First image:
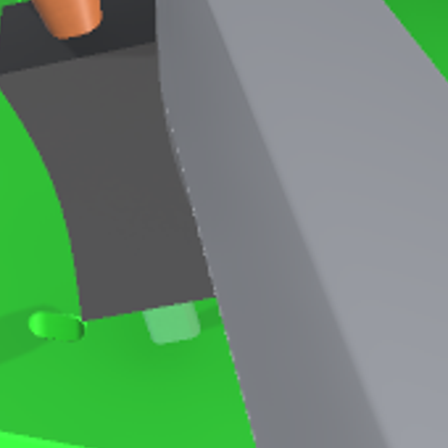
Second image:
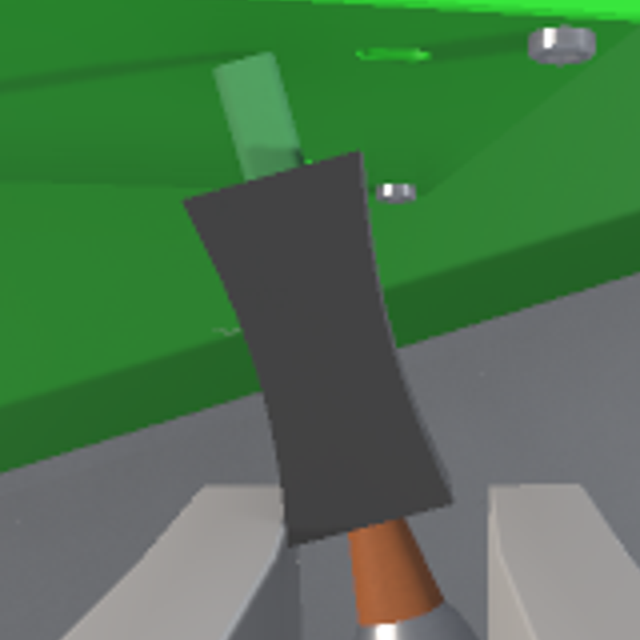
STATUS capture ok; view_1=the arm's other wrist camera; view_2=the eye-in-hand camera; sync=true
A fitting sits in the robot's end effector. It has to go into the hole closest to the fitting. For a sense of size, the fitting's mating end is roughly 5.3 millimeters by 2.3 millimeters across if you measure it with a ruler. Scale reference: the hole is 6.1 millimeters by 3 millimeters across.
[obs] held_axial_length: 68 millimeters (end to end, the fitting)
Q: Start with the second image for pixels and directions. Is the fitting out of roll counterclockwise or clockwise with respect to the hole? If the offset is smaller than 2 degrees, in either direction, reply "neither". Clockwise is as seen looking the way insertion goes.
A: counterclockwise
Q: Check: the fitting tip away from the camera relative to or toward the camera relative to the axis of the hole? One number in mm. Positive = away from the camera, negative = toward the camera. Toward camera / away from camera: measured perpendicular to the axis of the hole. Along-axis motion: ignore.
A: -1
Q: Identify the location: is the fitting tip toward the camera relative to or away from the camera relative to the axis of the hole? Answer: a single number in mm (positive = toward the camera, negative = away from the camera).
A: 1
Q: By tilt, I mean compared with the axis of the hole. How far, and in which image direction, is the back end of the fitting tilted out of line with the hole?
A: 15.5° to the right
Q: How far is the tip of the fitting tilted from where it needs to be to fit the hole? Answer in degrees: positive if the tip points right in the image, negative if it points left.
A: -15.5°
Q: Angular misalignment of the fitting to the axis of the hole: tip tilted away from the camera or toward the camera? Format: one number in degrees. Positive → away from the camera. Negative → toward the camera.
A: -8.2
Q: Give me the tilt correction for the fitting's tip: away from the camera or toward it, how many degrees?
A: Away from the camera, 8.2°
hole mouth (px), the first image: (57, 326)
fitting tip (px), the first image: (176, 333)
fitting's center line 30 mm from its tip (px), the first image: (102, 106)
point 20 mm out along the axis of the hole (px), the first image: (52, 199)
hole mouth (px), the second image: (394, 54)
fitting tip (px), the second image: (243, 60)
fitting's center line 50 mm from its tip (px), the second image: (402, 615)
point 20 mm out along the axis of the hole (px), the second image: (395, 297)
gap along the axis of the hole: 1 mm
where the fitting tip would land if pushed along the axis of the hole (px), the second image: (242, 50)
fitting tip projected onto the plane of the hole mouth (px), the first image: (176, 338)
